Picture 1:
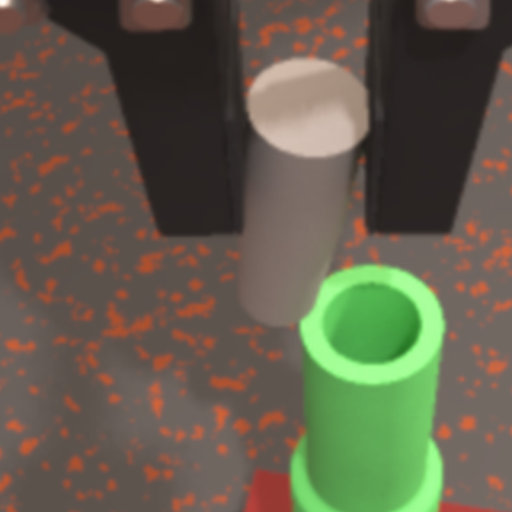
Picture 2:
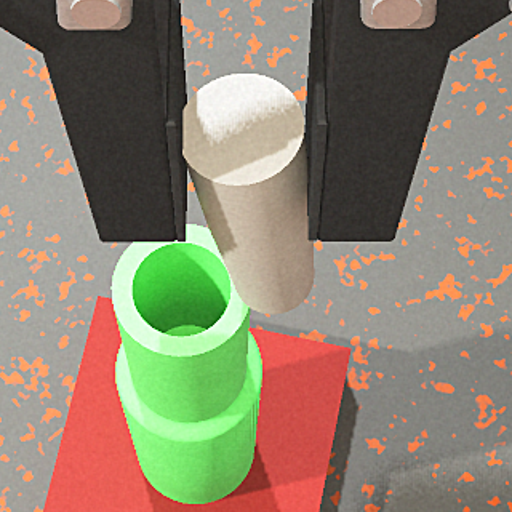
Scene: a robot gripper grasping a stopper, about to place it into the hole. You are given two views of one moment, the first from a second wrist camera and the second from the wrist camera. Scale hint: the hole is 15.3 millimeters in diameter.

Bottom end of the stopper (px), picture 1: (278, 291)
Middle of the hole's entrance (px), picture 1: (372, 323)
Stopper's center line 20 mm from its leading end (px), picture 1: (291, 215)
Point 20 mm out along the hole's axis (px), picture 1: (374, 242)
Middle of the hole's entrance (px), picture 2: (181, 289)
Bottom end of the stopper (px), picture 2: (274, 277)
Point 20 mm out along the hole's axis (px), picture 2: (177, 243)
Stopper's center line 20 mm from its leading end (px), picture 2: (260, 217)
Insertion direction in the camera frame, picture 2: [-0.01, 0.27, 0.96]
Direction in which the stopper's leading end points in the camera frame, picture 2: [0.11, 0.35, 0.93]
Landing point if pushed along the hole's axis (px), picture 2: (272, 293)
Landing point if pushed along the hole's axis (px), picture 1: (279, 320)
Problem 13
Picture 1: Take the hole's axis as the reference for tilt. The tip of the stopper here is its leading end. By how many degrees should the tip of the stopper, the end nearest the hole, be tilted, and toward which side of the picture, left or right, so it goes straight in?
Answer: 7.2° to the right
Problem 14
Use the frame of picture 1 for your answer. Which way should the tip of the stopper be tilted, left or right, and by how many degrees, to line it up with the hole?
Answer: Right, 7.2 degrees
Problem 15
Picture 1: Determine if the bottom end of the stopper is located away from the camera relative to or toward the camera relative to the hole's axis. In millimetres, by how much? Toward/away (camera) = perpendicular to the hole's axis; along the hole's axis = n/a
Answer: 0.7 mm away
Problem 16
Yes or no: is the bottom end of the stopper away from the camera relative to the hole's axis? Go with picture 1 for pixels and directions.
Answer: Yes
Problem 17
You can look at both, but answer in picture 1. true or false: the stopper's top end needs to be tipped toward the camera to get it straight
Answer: false
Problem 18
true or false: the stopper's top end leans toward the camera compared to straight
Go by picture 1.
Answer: true
